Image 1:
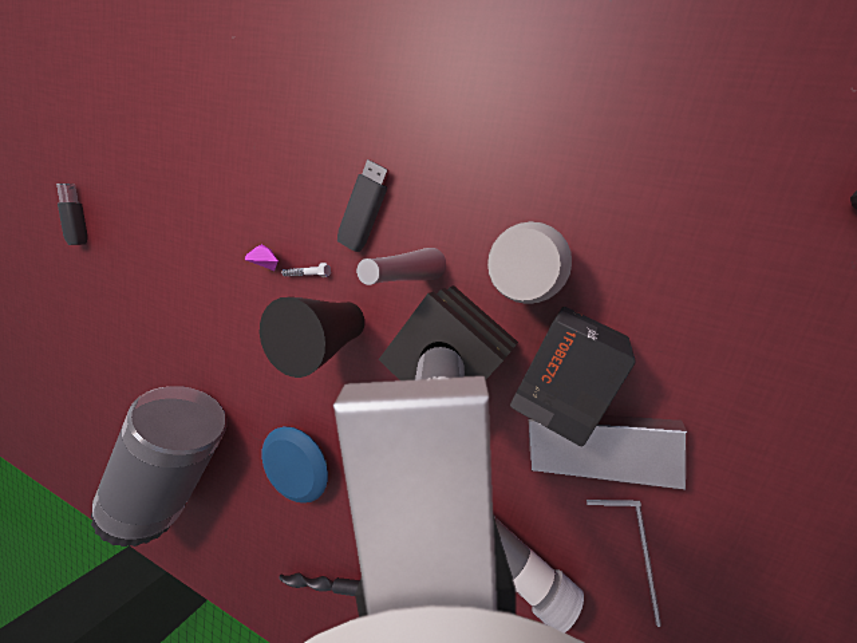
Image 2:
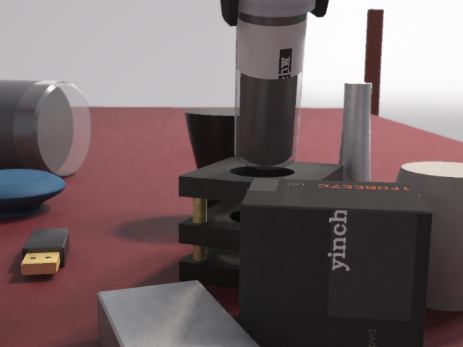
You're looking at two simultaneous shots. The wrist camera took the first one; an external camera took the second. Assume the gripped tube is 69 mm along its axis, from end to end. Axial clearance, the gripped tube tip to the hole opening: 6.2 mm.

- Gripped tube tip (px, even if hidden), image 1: (440, 368)
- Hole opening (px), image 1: (440, 364)
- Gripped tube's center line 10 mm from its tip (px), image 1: (440, 377)
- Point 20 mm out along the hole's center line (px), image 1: (424, 377)
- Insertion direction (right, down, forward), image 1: [0.37, -0.18, 0.91]
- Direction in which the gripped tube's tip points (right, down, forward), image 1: [0.01, -0.29, 0.96]
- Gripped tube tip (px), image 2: (265, 155)
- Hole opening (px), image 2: (262, 171)
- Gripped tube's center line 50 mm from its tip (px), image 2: (271, 18)
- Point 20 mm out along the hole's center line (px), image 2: (263, 116)
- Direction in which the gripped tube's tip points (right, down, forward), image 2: [-0.01, 0.85, 0.53]
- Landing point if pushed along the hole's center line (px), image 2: (265, 172)
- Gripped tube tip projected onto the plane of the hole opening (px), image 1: (445, 364)
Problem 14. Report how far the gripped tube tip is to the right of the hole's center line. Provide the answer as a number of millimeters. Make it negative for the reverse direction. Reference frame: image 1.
2.4
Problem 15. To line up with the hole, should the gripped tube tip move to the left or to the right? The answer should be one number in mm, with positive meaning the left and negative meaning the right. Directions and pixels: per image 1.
2.4
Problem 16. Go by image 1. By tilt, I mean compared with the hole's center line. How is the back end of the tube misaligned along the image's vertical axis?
Tilted down
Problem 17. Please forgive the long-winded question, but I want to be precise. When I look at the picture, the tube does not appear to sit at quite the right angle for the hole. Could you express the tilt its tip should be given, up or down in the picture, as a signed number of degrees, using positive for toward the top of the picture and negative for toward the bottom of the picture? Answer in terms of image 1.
-6°
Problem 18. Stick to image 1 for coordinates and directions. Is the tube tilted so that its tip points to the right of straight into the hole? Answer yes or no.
no
